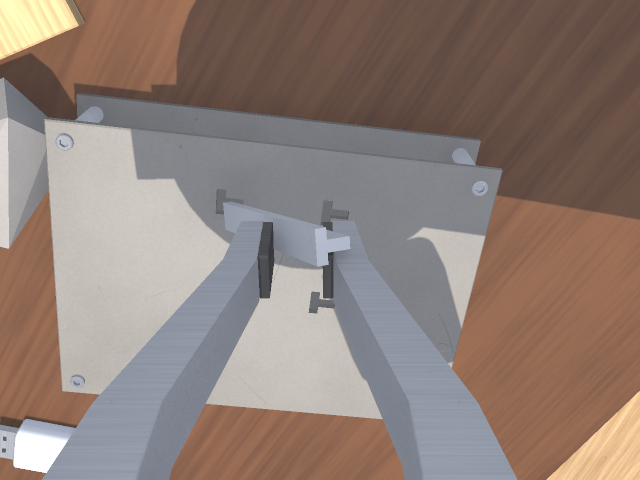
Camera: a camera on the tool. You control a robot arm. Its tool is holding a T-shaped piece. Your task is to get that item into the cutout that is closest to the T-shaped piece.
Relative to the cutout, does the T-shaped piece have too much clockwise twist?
No.
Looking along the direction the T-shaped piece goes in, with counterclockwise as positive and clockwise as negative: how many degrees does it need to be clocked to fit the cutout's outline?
-7°
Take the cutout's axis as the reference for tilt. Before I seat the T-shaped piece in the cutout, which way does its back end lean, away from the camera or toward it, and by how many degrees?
Toward the camera, by 24 degrees.
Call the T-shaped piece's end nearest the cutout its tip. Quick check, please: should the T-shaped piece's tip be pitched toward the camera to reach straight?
Yes
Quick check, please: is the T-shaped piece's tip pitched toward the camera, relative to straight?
No
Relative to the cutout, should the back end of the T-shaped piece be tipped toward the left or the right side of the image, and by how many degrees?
Toward the left side, 19 degrees
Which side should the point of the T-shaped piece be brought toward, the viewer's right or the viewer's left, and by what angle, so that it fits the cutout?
The viewer's right, 19°
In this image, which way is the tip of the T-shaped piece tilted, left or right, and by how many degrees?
Left, 19 degrees
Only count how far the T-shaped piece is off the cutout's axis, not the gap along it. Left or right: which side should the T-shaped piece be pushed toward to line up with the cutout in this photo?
left
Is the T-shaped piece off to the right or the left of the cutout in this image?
The right
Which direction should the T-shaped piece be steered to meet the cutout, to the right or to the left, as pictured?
It should be steered to the left.
